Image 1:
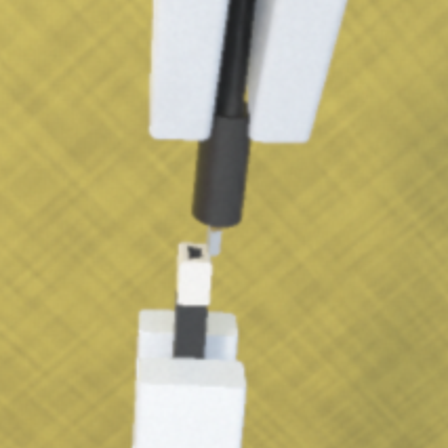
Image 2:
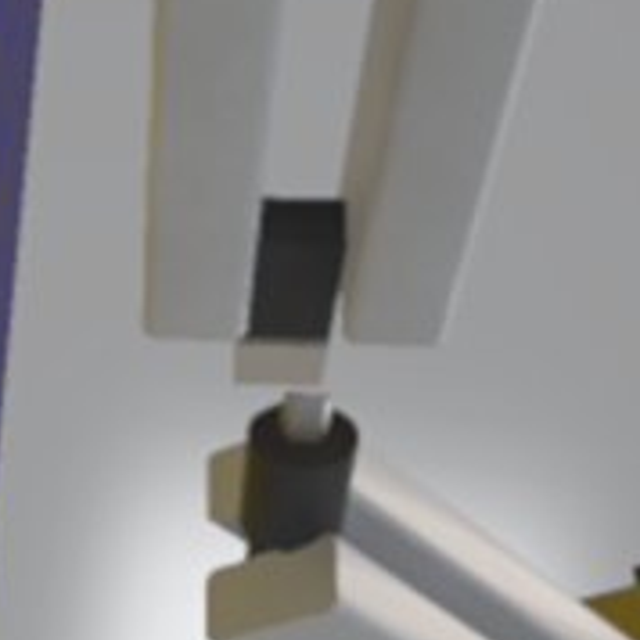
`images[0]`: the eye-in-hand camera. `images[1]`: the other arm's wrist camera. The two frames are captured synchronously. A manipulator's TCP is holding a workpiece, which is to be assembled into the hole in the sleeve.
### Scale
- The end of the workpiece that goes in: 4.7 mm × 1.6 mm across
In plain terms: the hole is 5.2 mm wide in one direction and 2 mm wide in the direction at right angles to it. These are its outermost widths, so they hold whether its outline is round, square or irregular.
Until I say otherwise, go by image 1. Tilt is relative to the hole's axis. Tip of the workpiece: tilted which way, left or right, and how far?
2° to the left

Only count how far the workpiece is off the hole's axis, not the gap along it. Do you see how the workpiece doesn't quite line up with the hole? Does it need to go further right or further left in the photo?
It needs to go further left.

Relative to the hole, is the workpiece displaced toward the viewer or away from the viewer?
Toward the viewer
